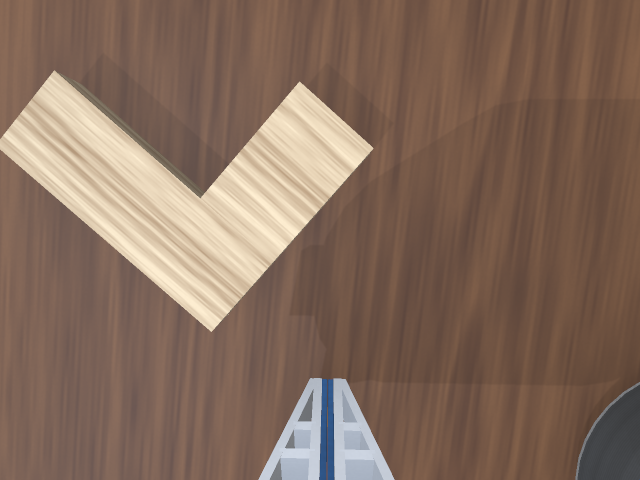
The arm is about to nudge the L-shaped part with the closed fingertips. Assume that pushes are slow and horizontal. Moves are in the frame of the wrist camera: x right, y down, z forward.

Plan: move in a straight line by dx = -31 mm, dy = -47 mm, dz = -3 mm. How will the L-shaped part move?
It slides along with almost no turn.

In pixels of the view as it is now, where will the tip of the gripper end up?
(226, 240)

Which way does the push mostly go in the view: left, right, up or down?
up
